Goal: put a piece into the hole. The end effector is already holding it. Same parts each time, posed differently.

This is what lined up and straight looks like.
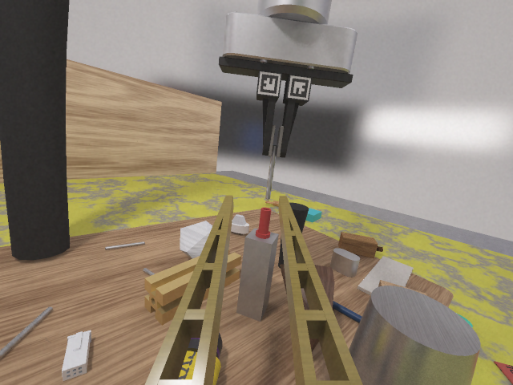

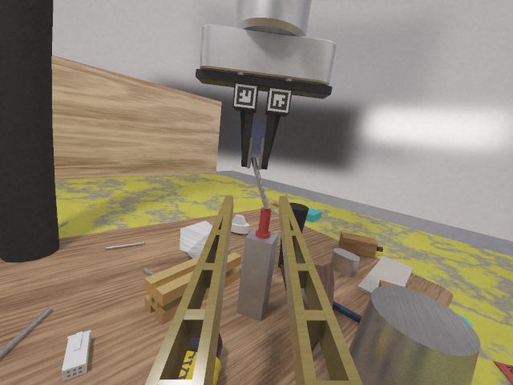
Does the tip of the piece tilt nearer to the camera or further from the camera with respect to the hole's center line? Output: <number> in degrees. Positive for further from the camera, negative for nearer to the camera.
3
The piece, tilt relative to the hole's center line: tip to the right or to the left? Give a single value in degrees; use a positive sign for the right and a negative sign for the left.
22
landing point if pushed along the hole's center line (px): [266, 210]

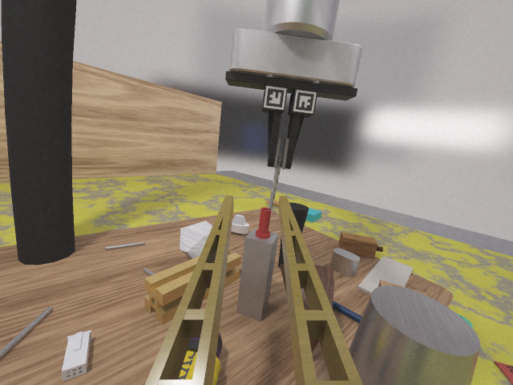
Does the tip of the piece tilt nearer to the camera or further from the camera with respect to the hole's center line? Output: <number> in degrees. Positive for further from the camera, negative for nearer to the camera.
0
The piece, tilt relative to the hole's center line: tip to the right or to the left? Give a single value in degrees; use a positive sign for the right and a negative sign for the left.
-3
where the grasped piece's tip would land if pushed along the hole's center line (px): [269, 209]

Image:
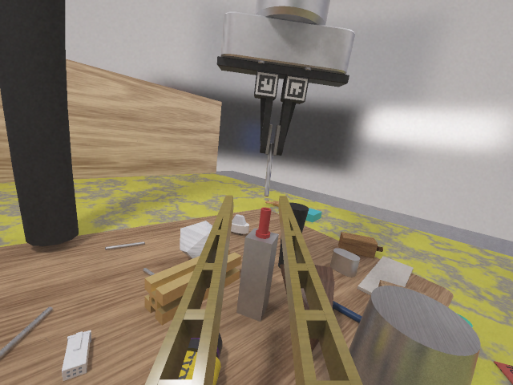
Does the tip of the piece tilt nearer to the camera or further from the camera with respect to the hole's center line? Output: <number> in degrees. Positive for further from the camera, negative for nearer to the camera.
-12
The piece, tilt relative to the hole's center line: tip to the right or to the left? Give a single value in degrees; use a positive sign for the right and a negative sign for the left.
2
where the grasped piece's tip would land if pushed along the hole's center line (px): [264, 208]

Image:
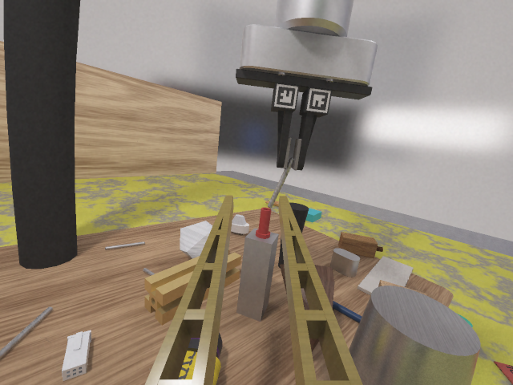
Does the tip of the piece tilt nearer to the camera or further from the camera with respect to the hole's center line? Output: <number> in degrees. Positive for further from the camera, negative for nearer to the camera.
3
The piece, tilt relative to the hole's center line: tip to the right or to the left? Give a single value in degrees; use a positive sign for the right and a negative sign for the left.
-17
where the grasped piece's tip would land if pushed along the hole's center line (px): [269, 210]
